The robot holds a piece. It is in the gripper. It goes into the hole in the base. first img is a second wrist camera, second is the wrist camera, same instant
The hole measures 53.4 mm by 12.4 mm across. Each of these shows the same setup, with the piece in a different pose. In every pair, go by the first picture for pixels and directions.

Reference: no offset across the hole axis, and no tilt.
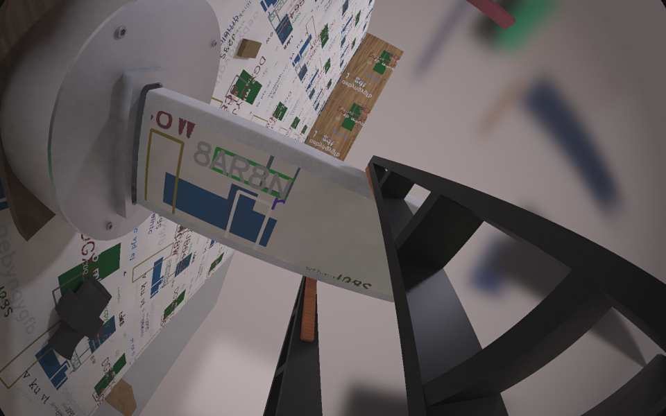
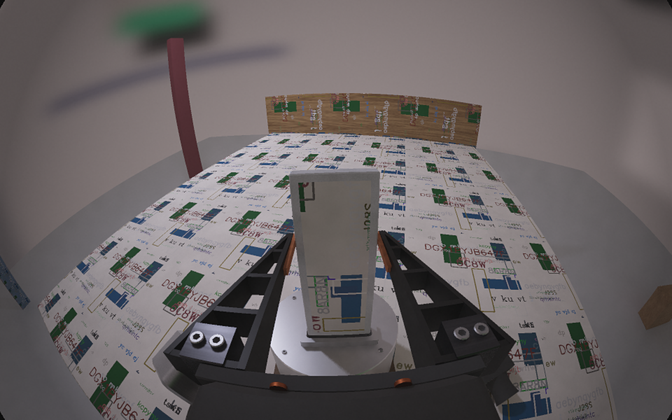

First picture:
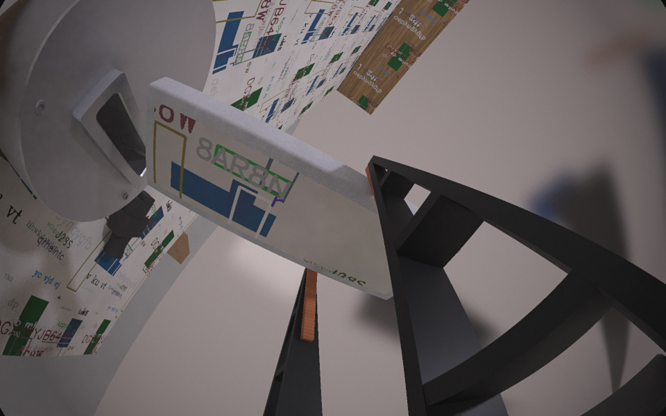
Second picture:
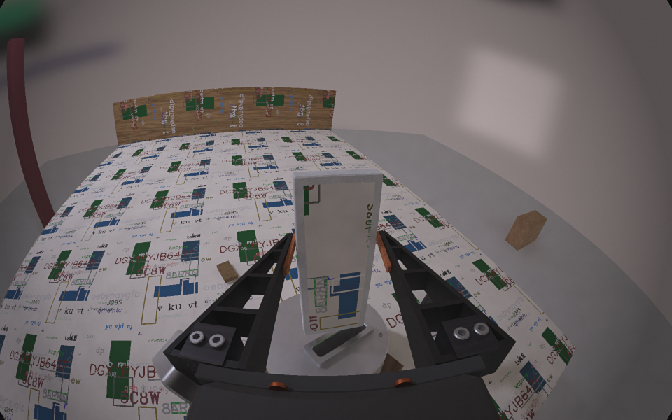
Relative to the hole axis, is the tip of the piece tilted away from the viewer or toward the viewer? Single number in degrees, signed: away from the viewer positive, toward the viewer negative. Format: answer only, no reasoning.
0
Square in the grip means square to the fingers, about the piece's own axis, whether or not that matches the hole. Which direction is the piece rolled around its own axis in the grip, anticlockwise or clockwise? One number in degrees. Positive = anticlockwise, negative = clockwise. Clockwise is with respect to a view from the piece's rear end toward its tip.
12
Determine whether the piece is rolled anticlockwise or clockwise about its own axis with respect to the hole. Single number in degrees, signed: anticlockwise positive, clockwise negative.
-26
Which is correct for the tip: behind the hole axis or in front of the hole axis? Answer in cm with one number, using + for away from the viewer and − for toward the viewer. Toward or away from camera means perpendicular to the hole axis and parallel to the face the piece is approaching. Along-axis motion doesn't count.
-0.03
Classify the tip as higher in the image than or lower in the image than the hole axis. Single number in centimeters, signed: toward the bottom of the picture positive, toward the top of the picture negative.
-0.73
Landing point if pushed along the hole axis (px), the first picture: (136, 126)
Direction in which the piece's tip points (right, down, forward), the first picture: [-0.87, -0.45, -0.21]

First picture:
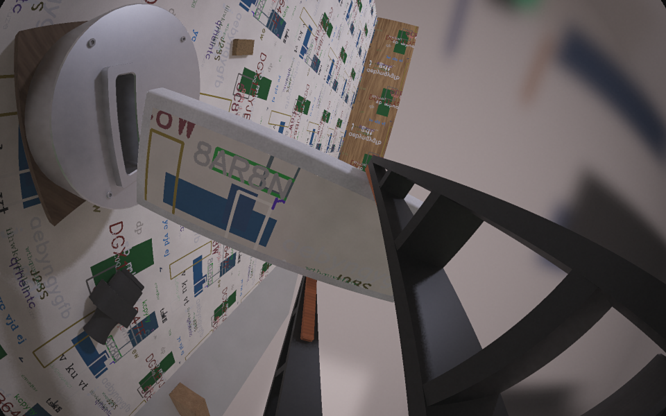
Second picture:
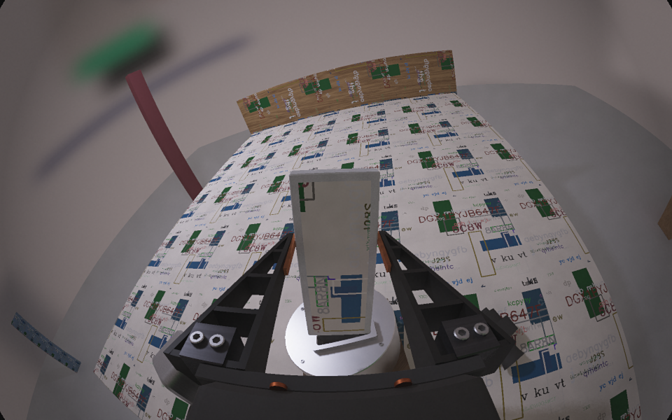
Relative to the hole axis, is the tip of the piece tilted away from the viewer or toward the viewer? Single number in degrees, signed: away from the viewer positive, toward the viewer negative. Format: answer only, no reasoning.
-13
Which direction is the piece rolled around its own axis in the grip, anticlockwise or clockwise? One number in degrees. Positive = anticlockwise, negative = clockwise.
0
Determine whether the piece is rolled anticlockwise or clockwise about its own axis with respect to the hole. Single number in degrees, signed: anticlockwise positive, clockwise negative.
-3
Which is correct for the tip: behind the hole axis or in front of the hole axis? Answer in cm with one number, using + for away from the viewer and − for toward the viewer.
-1.27
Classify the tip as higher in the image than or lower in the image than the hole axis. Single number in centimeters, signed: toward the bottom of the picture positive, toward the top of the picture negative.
0.97
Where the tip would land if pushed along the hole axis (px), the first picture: (107, 142)
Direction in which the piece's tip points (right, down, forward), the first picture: [-0.89, -0.38, -0.23]

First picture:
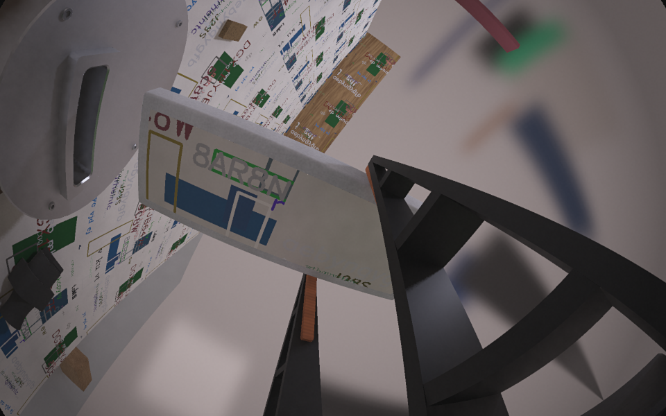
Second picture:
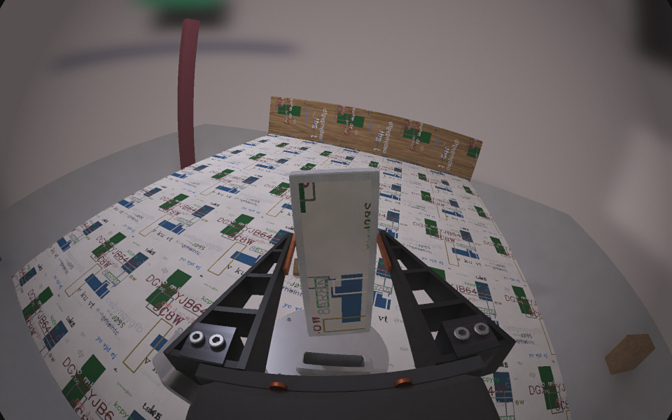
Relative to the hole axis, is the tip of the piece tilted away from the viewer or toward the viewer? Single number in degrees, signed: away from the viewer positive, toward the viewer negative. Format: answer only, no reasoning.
7
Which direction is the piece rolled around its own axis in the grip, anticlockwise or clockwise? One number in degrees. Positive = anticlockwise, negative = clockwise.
4
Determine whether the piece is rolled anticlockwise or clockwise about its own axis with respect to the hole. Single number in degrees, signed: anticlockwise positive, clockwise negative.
3
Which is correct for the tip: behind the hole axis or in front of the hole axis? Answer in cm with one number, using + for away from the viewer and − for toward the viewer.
1.04
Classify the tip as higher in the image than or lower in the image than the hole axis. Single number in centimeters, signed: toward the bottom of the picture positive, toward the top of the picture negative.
-0.80
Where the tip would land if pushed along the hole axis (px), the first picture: (106, 122)
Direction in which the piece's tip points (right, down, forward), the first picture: [-0.89, -0.38, -0.23]

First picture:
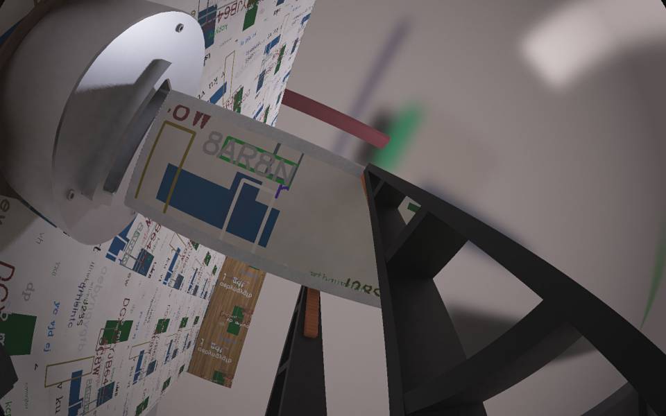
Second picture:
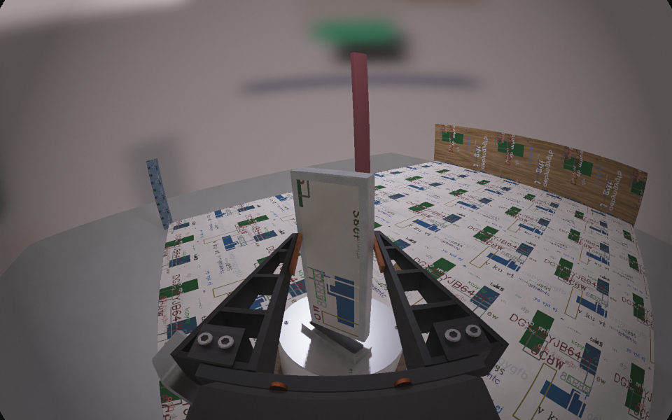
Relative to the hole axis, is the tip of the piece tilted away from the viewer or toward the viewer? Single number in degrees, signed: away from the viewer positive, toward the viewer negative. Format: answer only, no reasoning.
9
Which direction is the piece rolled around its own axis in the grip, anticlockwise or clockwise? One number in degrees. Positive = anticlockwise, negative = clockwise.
-31
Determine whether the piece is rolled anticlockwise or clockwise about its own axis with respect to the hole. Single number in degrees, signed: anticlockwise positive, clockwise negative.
12
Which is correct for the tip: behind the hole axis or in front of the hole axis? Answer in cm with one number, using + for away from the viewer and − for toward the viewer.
0.17
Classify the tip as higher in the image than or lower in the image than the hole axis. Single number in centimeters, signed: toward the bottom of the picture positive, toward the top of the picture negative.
0.27
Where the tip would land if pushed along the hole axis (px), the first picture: (136, 141)
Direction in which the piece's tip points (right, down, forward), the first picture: [-0.90, -0.38, -0.20]
